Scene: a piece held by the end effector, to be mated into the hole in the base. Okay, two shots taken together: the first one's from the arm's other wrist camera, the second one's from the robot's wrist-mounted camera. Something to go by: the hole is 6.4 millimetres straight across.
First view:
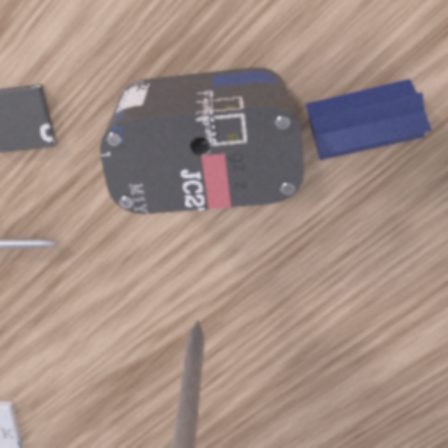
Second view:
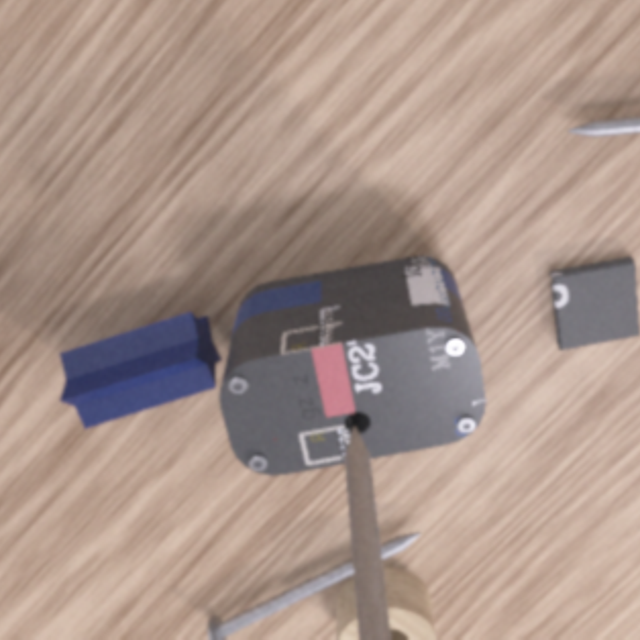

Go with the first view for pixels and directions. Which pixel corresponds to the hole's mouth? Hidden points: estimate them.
[200, 146]
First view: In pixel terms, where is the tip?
[198, 321]
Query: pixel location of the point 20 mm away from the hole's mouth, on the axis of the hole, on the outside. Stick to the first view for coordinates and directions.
[198, 179]
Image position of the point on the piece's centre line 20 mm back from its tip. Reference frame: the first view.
[191, 378]
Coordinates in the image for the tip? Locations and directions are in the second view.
[354, 428]
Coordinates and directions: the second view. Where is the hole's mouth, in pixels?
[357, 423]
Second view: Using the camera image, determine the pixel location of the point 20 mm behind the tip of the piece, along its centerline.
[363, 523]
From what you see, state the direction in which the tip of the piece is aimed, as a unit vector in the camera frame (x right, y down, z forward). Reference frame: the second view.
[-0.14, -0.43, 0.89]
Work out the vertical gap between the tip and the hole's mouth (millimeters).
40
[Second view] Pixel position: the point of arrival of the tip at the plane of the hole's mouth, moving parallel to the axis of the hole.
[349, 312]
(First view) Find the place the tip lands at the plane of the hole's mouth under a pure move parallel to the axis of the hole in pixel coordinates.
[201, 230]
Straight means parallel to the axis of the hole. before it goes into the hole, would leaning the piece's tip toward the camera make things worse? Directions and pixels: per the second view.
yes
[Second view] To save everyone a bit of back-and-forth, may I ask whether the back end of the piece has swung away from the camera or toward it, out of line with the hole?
Away
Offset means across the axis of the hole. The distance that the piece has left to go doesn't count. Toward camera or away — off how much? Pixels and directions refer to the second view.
30 mm toward the camera.
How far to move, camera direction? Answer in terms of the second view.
30 mm away from the camera.
